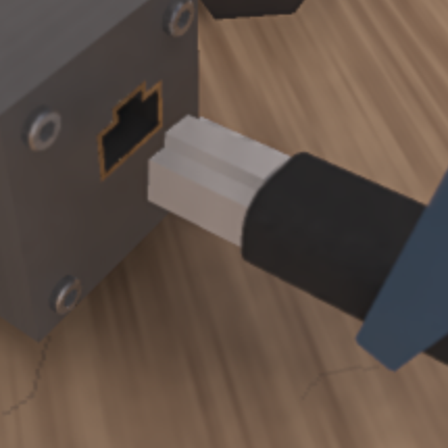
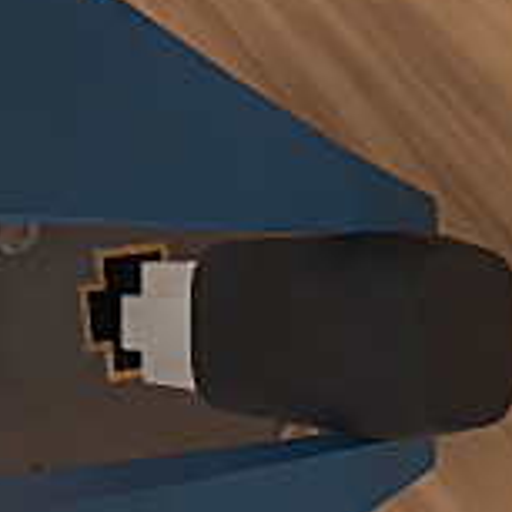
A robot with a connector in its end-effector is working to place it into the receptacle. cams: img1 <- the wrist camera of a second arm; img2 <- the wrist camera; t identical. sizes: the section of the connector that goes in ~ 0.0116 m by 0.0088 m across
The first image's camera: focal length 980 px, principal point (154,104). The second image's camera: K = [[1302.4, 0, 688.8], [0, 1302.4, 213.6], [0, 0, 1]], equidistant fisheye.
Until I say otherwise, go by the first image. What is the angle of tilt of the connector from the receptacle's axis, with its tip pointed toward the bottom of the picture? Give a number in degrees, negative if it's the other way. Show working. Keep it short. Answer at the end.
Tip at (173,156)
20 mm back along its center line: (307,220)
If it were straight, that would be at (305,224)
The difference has a component of 4.4 px toward the top of the picture
At about 8.25 px/mm, that's 4.4 / 8.25 = 0.5 mm
Its back end leans asin(0.5 / 20) = 1° that way, so its tip points toward the bottom of the picture
=> +1
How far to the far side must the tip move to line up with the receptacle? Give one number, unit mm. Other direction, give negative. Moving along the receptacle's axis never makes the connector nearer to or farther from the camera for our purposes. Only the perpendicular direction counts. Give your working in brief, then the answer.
The first image: tip at (173,156), receptacle at (131,130)
The second image: tip at (170,321), receptacle at (137,311)
Let g be the gap along the axis, d the offset away from the first image's camera, and s the offset downward in the first image
s ≈ 0.6 mm
In the first image it looks 6.5 mm out along the axis: 0.88 g + 0.48 d = 6.5
In the second image it looks 0.7 mm across the axis (down is positive): -0.78 d + 0.63 s = 0.7
Solving: g = 7.6 mm, d = -0.4 mm
=> +0.4
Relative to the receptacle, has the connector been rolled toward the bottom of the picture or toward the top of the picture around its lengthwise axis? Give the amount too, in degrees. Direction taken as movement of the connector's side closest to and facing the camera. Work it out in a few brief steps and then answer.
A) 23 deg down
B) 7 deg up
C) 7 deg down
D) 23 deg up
Across its tip, its midline runs from (172,182) to (174,130)
Matched to the receptacle, that would run from (174,180) to (172,132)
So it's rolled about 7° toward the top of the picture
=> B
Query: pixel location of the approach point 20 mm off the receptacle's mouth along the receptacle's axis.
(255,194)
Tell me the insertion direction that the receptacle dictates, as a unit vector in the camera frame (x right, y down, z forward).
[-0.79, -0.39, 0.47]
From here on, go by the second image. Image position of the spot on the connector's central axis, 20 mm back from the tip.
(270,328)
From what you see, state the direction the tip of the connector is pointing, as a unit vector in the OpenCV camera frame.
[-0.75, 0.04, 0.66]
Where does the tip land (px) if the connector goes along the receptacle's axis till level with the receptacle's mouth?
(137,318)
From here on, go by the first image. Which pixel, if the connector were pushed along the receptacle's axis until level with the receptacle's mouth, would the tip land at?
(127,133)
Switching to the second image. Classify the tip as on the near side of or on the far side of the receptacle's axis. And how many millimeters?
0.1 mm to the far side
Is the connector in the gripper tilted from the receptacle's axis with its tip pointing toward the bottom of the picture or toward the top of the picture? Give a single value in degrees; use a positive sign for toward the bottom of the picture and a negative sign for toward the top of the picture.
+1
